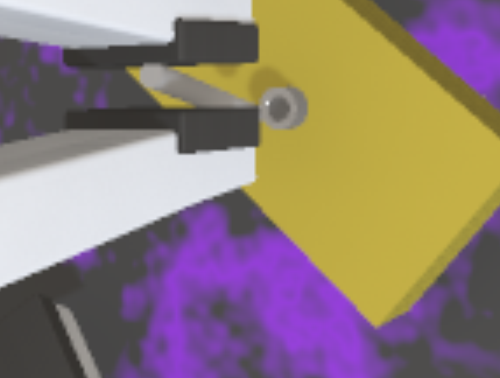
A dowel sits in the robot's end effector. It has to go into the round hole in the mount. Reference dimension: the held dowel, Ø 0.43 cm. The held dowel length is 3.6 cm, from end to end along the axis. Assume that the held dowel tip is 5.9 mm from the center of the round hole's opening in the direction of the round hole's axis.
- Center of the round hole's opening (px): (277, 108)
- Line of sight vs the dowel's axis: 27.9 deg
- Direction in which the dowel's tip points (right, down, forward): [0.43, 0.20, 0.88]
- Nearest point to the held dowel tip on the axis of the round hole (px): (262, 109)
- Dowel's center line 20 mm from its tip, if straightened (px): (191, 120)
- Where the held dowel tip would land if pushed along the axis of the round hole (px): (268, 114)

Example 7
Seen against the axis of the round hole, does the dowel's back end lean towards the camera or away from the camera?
Towards

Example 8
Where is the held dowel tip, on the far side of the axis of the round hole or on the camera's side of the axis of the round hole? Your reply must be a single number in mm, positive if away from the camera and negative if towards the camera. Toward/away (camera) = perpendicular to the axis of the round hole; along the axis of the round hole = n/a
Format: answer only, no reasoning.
2.2

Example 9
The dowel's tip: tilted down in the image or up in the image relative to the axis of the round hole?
Down

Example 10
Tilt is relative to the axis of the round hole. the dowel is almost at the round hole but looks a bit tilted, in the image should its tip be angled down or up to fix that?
its tip should be angled up.
